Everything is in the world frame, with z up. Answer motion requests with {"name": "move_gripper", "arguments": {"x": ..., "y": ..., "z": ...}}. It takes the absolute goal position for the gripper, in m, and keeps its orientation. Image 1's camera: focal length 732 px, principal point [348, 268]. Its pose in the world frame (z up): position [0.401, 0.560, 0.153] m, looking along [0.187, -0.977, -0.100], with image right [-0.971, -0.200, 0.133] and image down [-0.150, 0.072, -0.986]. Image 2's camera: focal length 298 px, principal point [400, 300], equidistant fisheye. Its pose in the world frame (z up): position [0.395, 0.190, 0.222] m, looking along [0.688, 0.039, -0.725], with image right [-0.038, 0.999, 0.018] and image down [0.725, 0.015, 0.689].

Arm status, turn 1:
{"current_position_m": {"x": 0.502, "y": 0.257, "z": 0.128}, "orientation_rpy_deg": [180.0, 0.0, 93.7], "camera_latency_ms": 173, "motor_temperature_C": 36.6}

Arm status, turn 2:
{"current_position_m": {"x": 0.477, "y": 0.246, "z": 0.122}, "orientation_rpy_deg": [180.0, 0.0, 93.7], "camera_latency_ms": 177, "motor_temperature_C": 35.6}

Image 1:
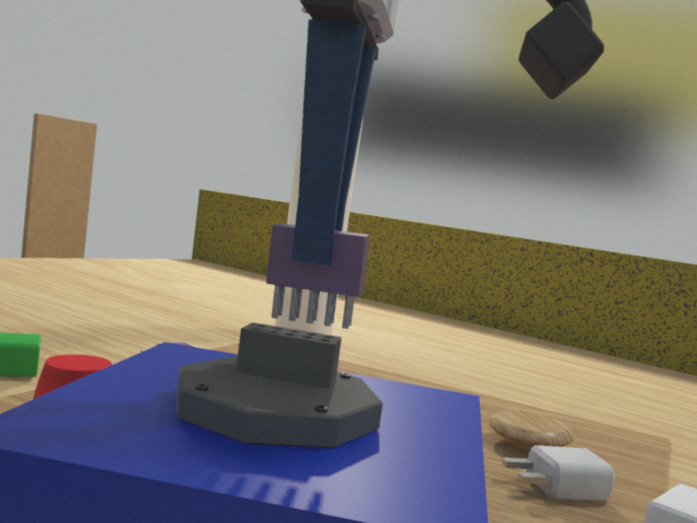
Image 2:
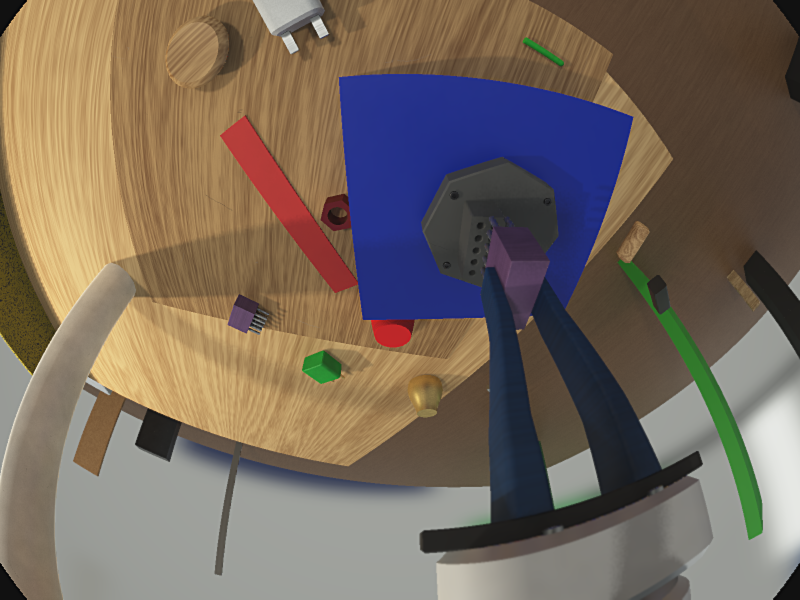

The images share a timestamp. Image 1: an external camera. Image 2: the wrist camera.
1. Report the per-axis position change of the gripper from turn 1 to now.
{"x": -0.025, "y": -0.011, "z": -0.006}
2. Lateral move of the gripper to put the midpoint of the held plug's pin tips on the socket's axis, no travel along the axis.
{"name": "move_gripper", "arguments": {"x": 0.486, "y": 0.243, "z": 0.122}}
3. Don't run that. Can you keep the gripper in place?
{"name": "move_gripper", "arguments": {"x": 0.477, "y": 0.246, "z": 0.122}}
